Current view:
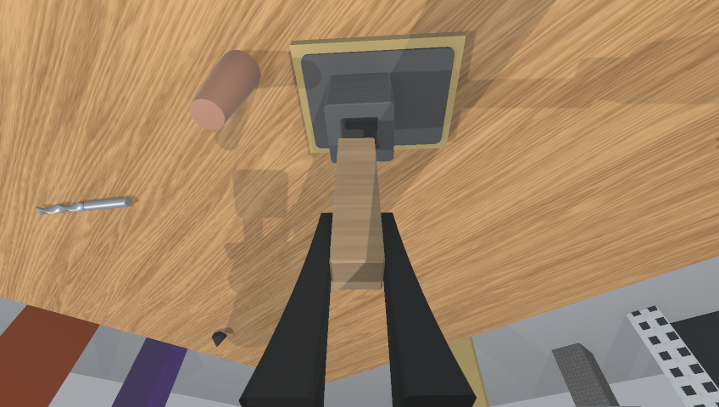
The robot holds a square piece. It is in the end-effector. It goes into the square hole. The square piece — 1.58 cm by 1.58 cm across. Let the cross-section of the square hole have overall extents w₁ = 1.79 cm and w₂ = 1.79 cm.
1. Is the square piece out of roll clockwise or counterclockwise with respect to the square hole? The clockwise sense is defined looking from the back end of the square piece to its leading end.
clockwise
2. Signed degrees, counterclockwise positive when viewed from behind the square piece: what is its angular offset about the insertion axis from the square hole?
-3
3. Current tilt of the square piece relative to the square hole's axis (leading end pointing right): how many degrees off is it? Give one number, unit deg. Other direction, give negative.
-1
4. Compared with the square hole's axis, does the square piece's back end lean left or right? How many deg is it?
1 degree right
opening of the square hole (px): (360, 135)
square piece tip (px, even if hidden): (356, 152)
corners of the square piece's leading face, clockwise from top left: (339, 138), (373, 138), (372, 165), (341, 165)
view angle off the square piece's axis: 34 degrees
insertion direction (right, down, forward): [0.01, -0.70, 0.72]
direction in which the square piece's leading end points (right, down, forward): [-0.01, -0.70, 0.72]
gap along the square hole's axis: 13 mm
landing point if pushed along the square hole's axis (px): (356, 136)
